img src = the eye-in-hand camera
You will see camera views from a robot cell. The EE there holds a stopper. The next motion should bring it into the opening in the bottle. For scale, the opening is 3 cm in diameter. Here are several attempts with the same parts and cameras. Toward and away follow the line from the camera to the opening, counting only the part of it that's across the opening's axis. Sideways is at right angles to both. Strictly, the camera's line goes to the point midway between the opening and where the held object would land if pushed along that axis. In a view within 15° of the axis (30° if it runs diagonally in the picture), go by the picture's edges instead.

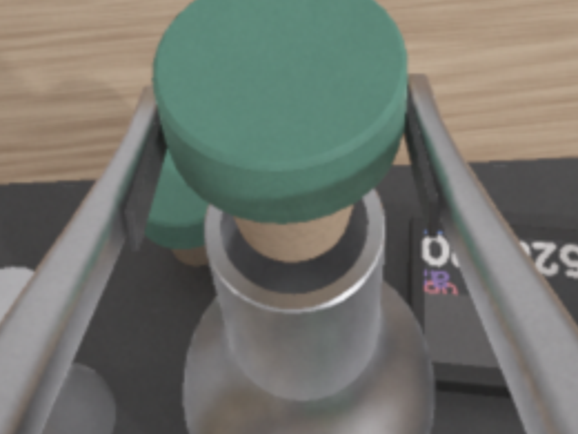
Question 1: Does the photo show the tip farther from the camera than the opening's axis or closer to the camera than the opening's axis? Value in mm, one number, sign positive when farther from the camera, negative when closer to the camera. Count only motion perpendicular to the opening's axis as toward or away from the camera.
0
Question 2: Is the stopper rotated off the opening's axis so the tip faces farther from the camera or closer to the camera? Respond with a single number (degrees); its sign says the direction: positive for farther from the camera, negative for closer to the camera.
0
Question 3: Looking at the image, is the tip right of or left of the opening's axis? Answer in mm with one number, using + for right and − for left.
0
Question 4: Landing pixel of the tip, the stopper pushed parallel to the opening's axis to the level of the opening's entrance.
x=294, y=221
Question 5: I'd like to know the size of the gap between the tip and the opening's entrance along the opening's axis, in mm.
5 mm

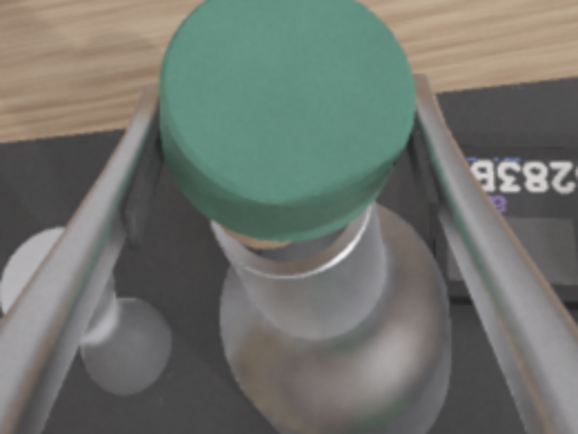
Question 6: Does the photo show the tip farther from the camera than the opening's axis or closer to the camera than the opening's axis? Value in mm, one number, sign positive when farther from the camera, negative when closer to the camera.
-4
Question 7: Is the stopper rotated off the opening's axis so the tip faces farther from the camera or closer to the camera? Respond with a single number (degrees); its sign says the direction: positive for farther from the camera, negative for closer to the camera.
+7
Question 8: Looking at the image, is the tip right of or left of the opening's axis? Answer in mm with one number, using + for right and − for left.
-5
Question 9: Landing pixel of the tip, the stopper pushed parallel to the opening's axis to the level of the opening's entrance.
x=275, y=220
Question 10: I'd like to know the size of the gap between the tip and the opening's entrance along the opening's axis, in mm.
14 mm

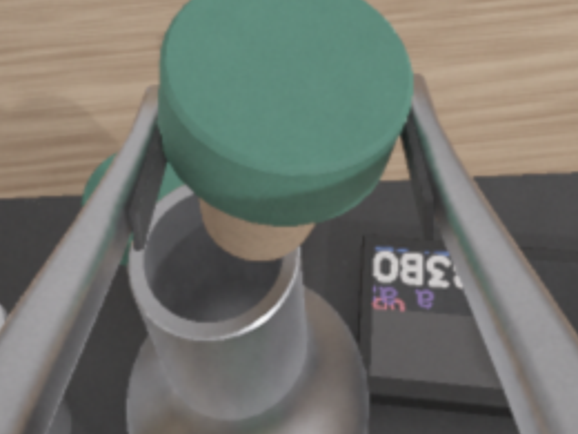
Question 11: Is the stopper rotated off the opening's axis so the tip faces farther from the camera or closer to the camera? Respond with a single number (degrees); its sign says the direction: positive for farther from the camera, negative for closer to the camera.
+3
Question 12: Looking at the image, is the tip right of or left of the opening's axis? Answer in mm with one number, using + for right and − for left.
+11
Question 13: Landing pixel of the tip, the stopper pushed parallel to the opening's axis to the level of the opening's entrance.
x=264, y=248
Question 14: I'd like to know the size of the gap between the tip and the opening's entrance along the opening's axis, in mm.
17 mm

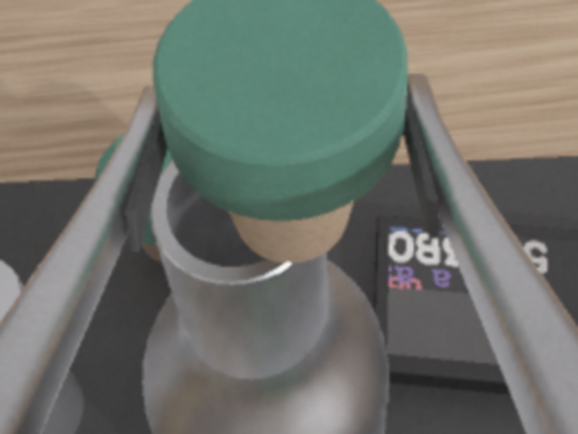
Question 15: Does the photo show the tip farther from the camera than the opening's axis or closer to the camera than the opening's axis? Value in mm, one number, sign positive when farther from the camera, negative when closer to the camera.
-9
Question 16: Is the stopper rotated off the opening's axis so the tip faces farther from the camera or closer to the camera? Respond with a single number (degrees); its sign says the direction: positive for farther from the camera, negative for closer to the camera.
0
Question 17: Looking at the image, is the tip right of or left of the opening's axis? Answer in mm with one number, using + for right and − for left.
+11
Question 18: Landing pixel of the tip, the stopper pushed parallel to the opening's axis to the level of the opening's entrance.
x=293, y=229
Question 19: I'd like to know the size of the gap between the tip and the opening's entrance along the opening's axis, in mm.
7 mm

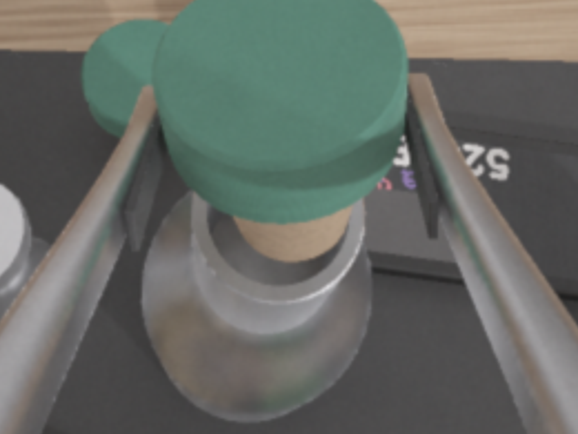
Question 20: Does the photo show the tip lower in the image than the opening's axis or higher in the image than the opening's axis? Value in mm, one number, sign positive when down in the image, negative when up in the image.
+2
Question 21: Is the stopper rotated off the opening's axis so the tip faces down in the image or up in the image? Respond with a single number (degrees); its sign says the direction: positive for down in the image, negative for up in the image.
+15
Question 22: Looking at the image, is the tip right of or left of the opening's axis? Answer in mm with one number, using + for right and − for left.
+2
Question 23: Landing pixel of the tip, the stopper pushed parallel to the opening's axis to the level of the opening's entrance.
x=288, y=219
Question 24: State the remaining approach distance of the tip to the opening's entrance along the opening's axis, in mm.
Unclear from nearly end-on: about 5 to 24 mm. A look from the side would help.

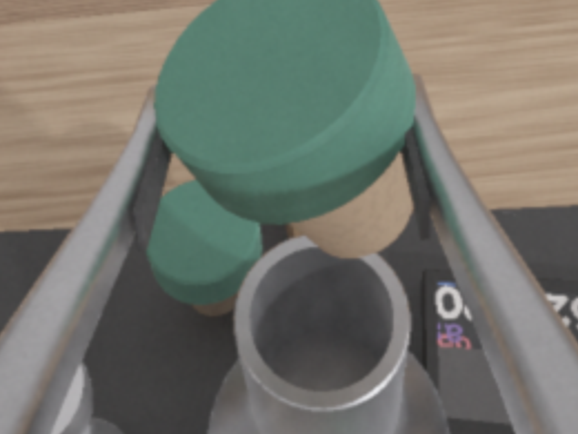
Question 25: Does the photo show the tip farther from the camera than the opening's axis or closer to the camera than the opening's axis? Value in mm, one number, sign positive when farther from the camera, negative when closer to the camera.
+11
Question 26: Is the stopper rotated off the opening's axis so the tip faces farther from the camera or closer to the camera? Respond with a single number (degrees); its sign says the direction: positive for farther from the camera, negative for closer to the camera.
-1
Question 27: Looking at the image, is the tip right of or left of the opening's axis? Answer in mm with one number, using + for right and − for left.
+8
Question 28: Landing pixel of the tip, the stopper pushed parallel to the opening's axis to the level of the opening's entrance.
x=356, y=265
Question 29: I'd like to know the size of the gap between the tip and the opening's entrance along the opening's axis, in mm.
26 mm

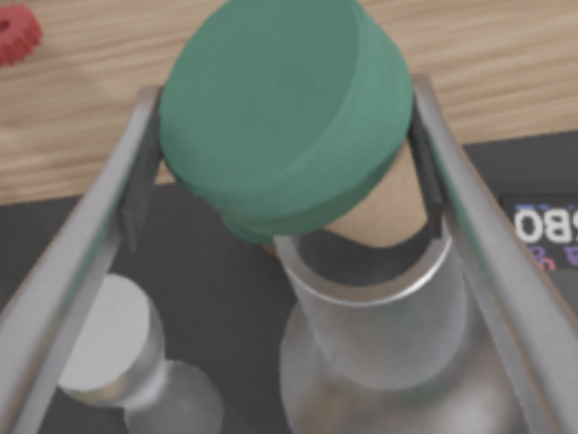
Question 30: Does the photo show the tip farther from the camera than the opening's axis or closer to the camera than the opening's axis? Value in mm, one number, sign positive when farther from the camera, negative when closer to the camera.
+1
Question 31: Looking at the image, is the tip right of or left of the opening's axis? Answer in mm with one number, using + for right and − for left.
+6
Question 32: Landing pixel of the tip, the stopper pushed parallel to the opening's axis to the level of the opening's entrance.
x=389, y=202
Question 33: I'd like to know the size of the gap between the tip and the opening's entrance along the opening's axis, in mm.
5 mm

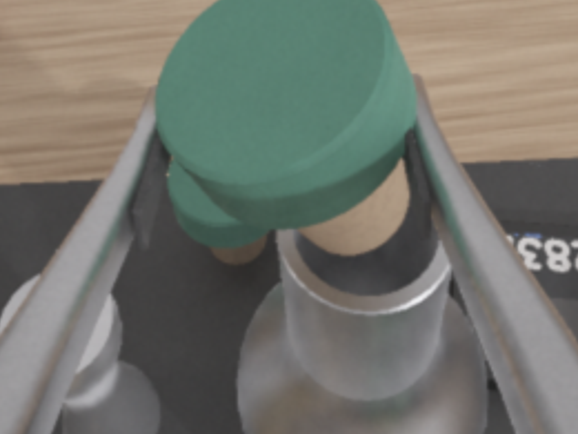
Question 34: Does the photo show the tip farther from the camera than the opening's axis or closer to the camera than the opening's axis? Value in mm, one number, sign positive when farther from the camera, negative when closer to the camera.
0
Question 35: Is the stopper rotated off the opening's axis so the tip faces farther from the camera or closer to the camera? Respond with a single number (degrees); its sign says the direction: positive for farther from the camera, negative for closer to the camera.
+3
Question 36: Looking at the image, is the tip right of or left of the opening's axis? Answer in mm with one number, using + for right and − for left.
-3
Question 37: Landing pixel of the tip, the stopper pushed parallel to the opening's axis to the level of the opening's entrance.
x=352, y=220
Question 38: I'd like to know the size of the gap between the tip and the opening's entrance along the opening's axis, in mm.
8 mm
